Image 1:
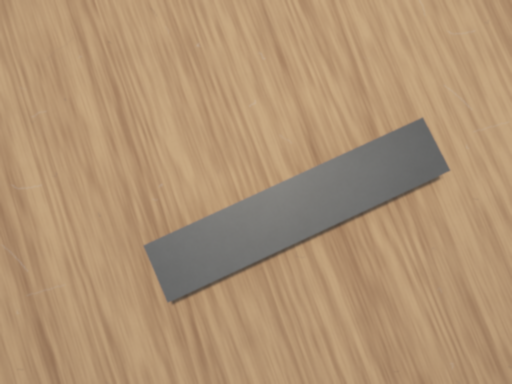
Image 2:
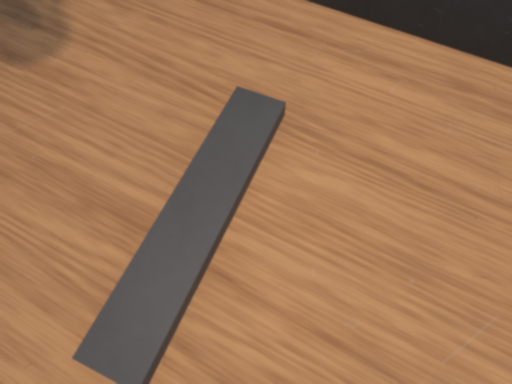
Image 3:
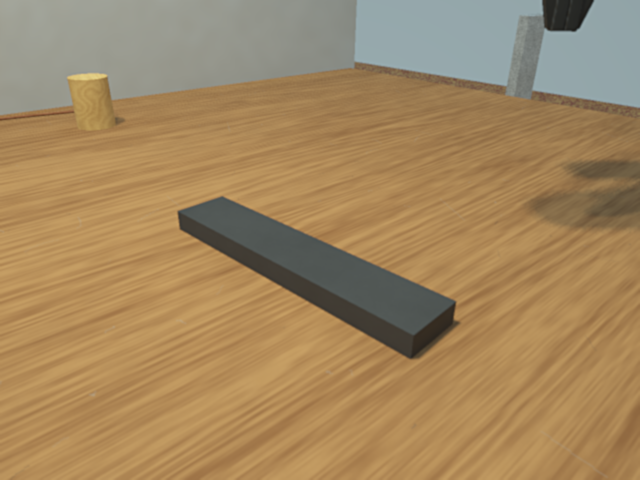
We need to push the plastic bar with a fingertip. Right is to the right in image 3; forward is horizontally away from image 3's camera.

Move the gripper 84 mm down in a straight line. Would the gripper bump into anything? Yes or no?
No
